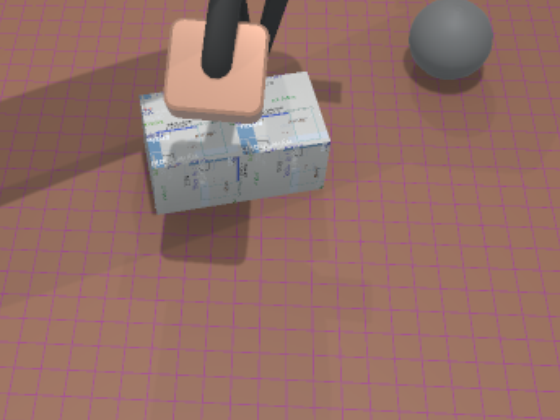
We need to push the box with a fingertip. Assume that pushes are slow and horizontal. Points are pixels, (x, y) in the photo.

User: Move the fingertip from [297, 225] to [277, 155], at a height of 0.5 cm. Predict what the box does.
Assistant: It slides, and turns counterclockwise by about 35° (seen from above).
